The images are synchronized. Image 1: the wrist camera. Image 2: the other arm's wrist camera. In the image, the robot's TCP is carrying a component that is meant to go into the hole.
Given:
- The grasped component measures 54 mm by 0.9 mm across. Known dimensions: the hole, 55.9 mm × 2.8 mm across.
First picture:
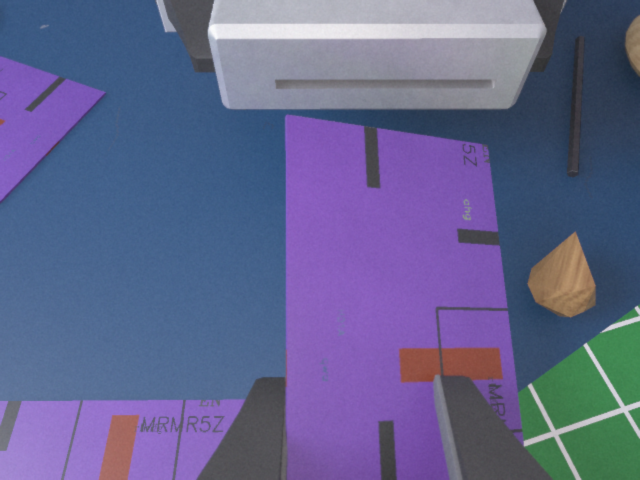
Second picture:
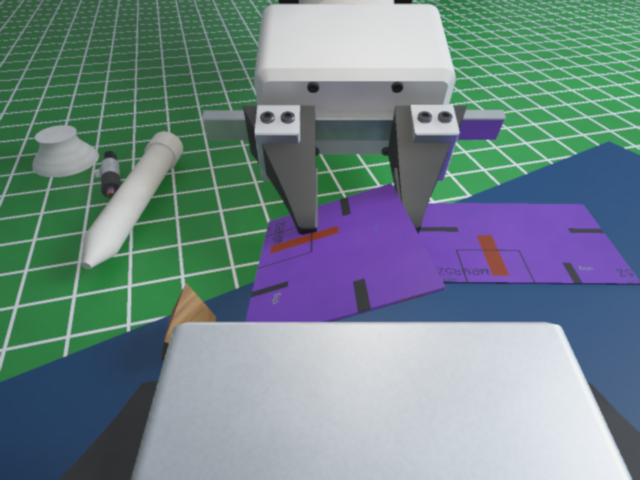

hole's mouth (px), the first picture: x=385, y=84
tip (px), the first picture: x=393, y=131
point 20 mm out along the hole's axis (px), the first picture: x=392, y=140
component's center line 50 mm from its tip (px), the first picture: x=407, y=340
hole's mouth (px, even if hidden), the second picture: x=348, y=357
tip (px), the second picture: x=340, y=318
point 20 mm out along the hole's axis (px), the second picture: x=344, y=290
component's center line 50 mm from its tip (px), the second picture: x=332, y=238
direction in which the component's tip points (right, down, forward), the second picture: [0.01, 0.41, -0.91]
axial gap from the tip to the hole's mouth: 13.4 mm
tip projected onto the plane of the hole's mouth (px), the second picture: x=342, y=365
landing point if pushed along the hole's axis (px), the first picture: x=388, y=94

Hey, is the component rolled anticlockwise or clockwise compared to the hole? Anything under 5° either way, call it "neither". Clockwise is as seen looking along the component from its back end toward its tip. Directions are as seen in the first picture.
clockwise

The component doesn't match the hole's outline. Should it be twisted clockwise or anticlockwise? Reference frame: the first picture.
anticlockwise

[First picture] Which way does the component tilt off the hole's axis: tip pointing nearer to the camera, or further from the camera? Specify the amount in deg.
nearer, 18°

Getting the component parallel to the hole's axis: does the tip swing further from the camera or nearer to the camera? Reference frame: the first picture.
further

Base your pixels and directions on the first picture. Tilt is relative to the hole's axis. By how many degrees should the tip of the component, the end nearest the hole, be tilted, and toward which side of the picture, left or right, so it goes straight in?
3° to the left

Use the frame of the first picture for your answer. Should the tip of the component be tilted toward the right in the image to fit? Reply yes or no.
no

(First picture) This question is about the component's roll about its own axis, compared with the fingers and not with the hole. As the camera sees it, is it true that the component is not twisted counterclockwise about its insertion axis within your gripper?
Yes

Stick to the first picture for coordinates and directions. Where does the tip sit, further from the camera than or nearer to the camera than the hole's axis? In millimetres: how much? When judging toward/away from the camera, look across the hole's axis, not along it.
further, 3.5 mm

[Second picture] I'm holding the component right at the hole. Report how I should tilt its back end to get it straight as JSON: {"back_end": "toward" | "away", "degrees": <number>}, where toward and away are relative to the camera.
{"back_end": "toward", "degrees": 19}

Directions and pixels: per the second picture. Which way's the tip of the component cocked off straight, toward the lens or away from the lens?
Toward
